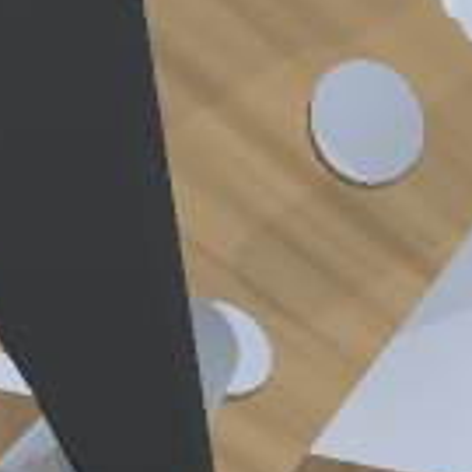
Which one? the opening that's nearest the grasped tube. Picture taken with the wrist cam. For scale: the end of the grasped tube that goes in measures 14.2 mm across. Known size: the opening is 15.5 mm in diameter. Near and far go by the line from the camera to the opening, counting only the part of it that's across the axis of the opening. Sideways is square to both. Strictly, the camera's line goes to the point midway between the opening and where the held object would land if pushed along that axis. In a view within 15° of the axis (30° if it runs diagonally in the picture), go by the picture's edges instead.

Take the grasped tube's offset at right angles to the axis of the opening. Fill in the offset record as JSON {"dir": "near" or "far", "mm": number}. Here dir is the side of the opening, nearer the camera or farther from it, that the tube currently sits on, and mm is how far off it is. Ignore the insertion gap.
{"dir": "near", "mm": 4.1}
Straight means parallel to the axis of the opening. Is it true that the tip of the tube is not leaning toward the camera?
Yes
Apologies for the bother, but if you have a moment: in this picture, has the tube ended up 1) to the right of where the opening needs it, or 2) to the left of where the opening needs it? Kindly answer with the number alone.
2
